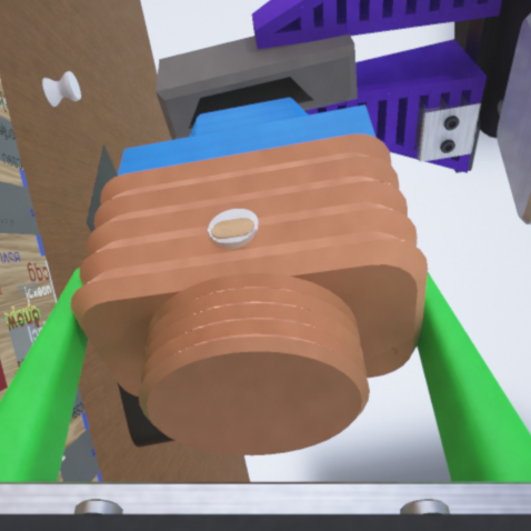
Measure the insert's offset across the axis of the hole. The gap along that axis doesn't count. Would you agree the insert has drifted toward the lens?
Yes

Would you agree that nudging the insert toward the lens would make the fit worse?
Yes

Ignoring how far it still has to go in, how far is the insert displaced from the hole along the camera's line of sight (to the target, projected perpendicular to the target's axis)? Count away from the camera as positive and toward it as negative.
-1 mm

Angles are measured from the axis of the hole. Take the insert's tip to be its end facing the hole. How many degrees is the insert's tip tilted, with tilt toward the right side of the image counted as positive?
3°

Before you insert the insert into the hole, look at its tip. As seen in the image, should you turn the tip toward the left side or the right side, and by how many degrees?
The left side, 3 degrees

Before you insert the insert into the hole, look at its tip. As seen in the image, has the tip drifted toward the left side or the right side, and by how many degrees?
The right side, 3 degrees

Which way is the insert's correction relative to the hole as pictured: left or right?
Right

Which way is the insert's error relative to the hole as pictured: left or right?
Left

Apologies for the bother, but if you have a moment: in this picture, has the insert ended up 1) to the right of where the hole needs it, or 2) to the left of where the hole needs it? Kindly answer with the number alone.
2
